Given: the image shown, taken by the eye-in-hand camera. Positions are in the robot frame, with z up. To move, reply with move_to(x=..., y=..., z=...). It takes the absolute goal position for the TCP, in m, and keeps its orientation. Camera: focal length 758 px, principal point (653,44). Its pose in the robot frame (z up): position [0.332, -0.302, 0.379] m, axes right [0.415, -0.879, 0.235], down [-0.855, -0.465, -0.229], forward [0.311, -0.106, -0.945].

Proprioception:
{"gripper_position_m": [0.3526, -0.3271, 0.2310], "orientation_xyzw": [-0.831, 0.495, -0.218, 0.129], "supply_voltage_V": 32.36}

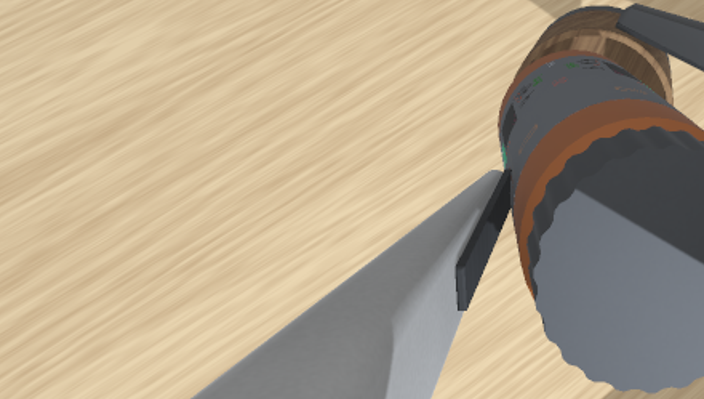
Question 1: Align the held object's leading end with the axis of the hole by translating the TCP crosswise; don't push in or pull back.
move_to(x=0.3551, y=-0.3307, z=0.2324)

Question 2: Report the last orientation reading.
[-0.831, 0.495, -0.218, 0.129]

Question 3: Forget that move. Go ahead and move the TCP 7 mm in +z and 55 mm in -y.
move_to(x=0.3526, y=-0.3821, z=0.2380)
